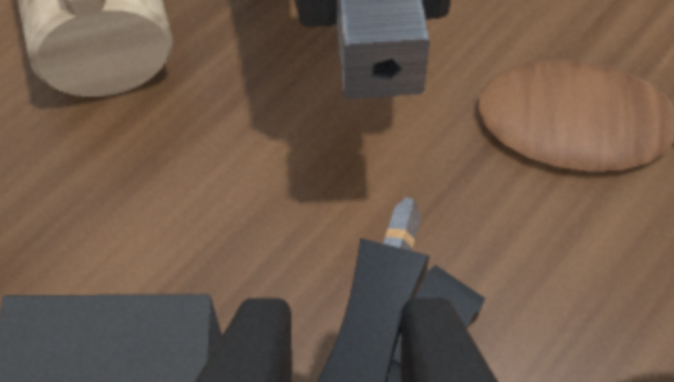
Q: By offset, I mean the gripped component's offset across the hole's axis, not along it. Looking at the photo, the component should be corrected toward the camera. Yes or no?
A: No

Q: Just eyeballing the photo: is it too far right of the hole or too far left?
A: It's too far right.

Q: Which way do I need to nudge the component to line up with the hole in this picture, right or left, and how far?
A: Left, 0.7 mm

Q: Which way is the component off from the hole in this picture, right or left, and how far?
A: Right, 0.7 mm

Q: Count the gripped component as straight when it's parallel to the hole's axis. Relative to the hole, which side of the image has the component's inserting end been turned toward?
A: Right

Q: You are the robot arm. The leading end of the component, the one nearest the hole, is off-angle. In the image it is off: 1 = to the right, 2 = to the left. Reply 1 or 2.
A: 1

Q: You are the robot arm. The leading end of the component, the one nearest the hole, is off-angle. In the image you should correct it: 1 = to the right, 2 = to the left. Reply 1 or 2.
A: 2
